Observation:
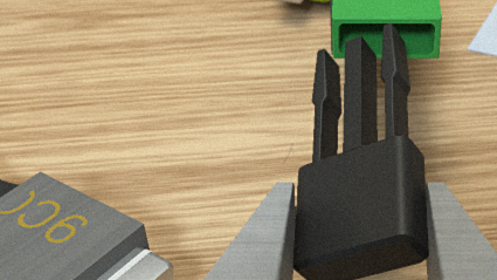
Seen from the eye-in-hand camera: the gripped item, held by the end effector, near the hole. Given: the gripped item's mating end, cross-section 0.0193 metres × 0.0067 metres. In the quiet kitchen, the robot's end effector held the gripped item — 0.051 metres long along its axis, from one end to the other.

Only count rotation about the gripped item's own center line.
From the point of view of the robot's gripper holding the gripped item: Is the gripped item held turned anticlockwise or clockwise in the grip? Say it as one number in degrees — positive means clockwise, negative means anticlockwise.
-28

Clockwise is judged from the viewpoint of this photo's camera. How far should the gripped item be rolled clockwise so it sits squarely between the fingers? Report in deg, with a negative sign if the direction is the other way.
28

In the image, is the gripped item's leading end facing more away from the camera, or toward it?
Away

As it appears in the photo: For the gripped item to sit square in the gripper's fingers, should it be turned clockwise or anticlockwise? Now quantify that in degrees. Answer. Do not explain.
Clockwise, 28°

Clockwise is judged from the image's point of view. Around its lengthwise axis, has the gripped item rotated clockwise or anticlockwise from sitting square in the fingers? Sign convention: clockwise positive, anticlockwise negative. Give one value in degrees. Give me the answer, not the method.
-28
